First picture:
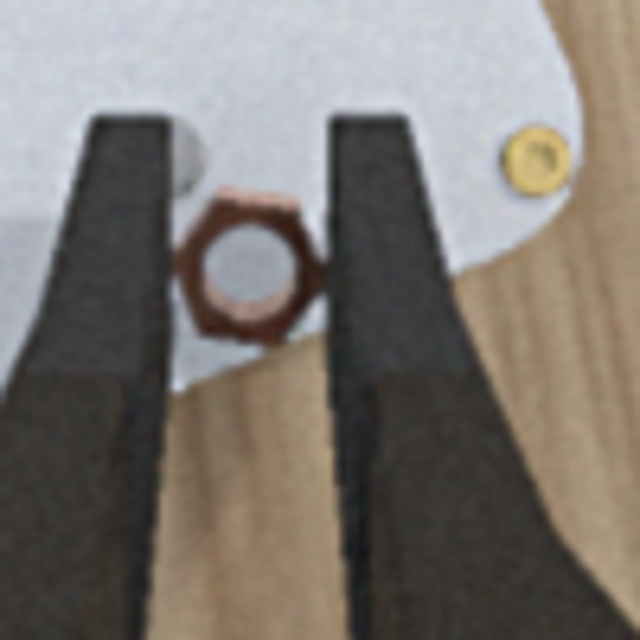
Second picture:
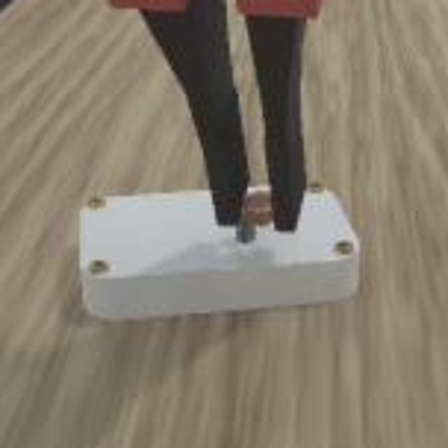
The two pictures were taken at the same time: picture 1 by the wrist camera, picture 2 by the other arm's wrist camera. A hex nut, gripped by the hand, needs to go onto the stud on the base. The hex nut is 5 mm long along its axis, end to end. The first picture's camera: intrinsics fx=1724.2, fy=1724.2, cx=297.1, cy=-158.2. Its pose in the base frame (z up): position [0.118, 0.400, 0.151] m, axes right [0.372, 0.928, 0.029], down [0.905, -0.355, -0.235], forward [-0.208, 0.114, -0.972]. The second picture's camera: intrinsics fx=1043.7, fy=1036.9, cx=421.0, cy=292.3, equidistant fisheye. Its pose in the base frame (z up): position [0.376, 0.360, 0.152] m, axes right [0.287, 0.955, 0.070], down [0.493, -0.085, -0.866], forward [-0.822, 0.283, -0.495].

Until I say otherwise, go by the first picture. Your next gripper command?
Tilt the hex nut's top 12° toward the top of the picture, pivoting on its bottom. Move the hex nut 6.2 mm to the left and 7.3 mm toward the top of the picture. Then guide it straight on.
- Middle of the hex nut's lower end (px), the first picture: [249, 257]
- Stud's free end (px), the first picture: [164, 153]
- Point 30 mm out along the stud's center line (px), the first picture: [139, 121]
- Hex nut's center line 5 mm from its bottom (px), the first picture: [249, 273]
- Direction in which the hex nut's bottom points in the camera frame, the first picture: [-0.03, 0.02, 1.00]
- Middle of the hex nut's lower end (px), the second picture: [261, 215]
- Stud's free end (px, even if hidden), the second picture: [245, 208]
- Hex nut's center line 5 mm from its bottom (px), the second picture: [260, 201]
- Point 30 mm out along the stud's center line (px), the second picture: [245, 110]
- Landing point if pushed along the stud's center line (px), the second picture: [261, 221]
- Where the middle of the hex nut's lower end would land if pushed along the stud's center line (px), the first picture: [249, 257]
